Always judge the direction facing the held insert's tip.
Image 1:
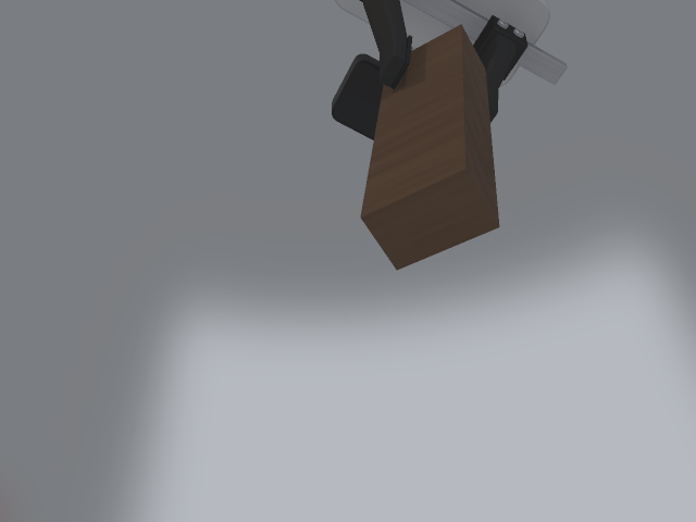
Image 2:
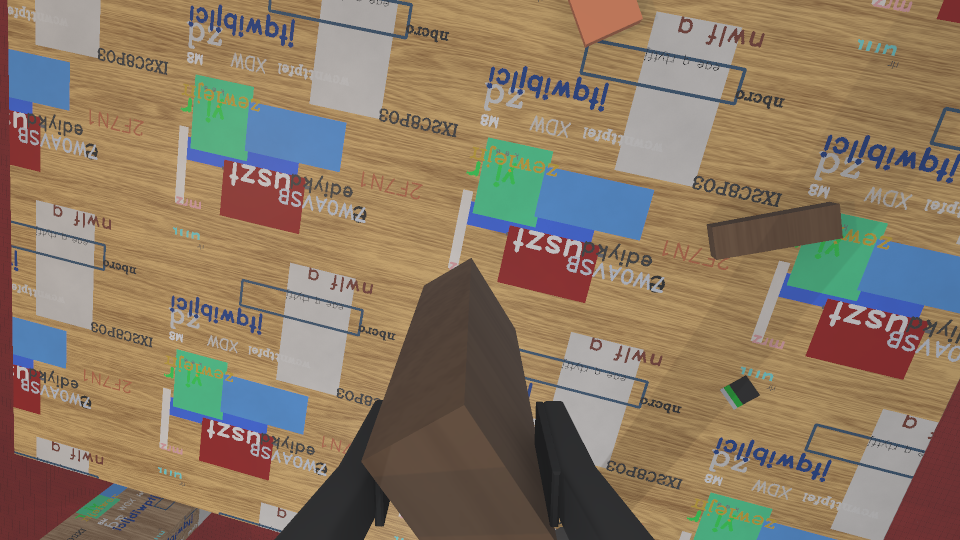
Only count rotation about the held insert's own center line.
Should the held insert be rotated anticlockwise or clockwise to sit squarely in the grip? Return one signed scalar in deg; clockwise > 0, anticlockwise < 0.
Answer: -31
